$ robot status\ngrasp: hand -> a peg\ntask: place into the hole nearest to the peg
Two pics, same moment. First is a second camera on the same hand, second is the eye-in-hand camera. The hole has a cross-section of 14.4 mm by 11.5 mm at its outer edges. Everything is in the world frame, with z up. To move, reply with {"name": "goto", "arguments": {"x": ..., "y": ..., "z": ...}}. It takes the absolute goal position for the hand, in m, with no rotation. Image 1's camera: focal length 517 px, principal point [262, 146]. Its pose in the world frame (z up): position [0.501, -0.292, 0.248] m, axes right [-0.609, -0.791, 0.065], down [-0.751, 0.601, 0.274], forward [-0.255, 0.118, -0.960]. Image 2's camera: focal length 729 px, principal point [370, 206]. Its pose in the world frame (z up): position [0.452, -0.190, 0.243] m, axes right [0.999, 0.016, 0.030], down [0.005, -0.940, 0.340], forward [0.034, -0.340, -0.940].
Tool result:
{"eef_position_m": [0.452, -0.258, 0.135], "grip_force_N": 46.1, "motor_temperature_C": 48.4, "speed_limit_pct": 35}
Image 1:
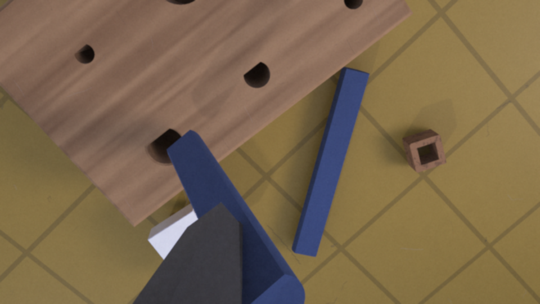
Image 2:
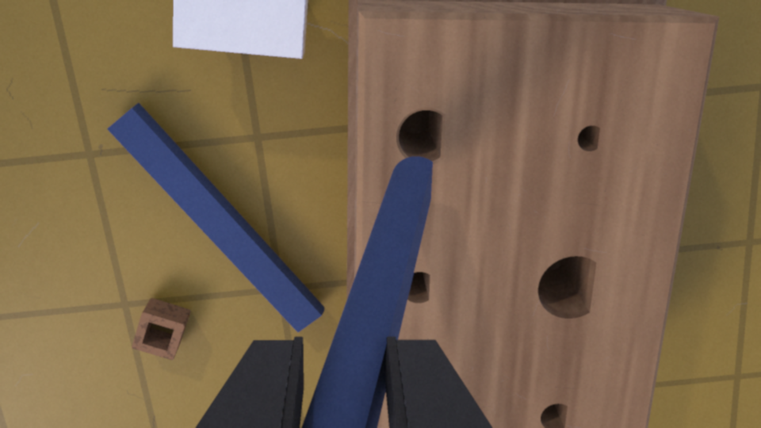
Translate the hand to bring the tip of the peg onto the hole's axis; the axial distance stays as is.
{"name": "goto", "arguments": {"x": 0.455, "y": -0.249, "z": 0.135}}
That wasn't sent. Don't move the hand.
{"name": "goto", "arguments": {"x": 0.452, "y": -0.258, "z": 0.135}}
